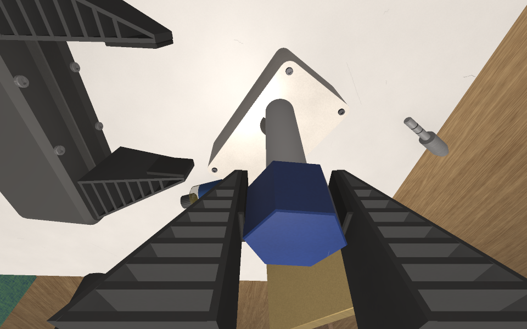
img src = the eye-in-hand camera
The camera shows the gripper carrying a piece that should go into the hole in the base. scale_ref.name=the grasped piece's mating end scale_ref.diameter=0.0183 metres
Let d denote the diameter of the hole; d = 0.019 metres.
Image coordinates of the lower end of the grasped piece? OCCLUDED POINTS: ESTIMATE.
(279, 112)
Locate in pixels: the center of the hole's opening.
(274, 125)
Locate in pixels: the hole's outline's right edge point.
(288, 122)
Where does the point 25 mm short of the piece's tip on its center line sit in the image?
(282, 132)
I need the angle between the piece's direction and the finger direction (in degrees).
0°
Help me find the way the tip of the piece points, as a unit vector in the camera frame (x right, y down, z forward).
[0.00, -0.62, 0.78]
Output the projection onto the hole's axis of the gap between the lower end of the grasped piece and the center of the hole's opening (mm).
0.5 mm
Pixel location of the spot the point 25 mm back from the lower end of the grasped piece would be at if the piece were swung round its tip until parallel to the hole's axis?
(283, 132)
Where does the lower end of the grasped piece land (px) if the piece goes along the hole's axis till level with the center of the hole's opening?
(279, 112)
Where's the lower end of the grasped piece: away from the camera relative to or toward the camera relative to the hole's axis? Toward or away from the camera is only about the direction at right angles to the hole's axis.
Toward
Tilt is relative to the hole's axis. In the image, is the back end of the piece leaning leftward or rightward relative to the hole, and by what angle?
Leftward, 2°
